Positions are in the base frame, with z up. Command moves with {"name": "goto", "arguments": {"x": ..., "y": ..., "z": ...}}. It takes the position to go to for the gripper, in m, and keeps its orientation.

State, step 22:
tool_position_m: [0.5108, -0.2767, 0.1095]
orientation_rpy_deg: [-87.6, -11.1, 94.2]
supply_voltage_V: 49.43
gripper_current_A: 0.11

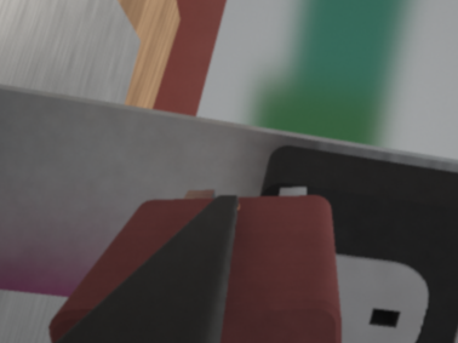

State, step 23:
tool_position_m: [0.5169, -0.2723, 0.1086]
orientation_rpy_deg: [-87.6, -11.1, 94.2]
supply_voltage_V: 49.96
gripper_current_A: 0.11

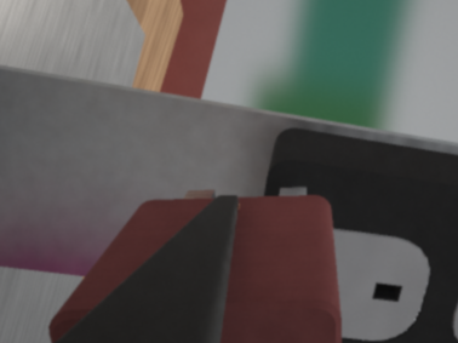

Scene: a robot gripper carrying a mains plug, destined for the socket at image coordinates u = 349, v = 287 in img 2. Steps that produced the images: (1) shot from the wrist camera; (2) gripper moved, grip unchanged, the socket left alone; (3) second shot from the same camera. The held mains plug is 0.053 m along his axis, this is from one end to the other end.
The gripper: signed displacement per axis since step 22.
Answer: [0.0061, 0.0044, -0.0009]
